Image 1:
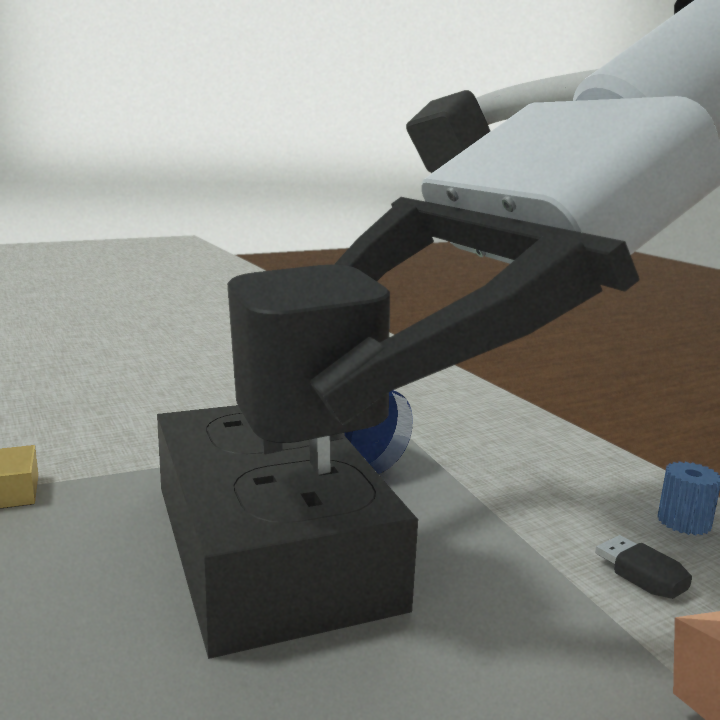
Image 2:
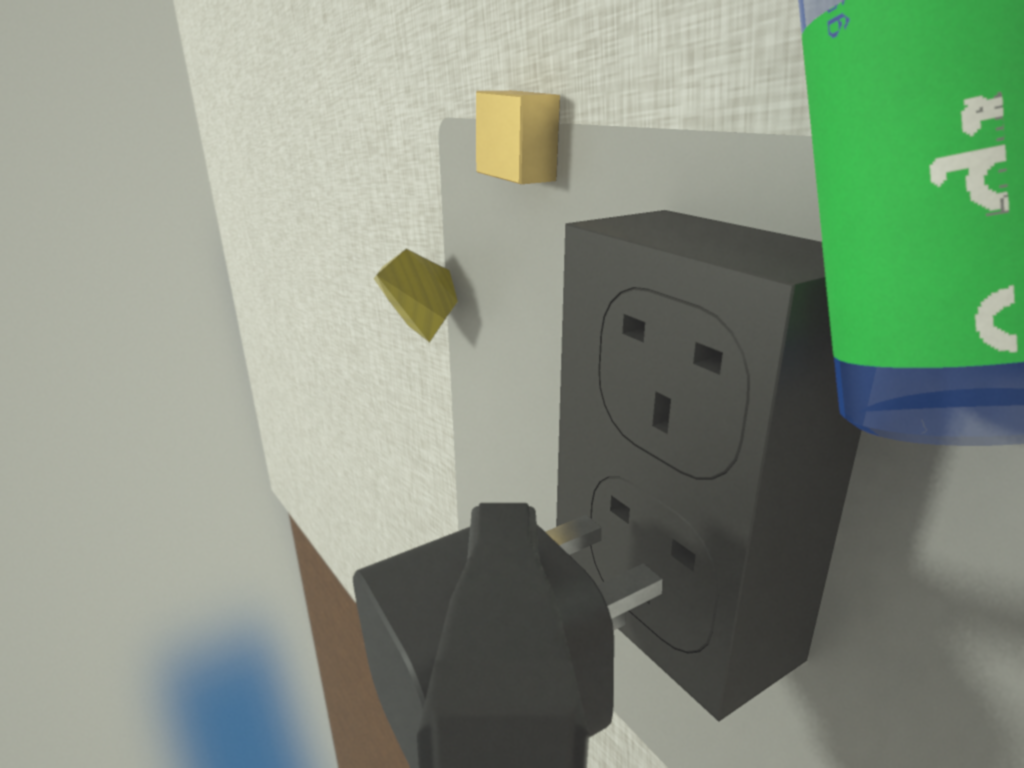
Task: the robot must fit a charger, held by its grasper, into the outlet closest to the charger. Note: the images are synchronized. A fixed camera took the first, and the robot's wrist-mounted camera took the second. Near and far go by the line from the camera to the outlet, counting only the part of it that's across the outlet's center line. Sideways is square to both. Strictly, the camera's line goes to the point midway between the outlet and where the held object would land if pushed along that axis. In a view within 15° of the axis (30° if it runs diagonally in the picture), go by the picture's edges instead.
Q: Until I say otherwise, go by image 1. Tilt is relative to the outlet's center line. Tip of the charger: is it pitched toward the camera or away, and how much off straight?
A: Away, 4°
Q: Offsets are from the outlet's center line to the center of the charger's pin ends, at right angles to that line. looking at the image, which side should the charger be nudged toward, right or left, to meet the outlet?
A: left
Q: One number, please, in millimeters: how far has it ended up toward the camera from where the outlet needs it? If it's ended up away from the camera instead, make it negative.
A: -1 mm
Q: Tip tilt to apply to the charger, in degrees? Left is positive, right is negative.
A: +2°
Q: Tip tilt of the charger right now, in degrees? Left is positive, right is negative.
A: -2°
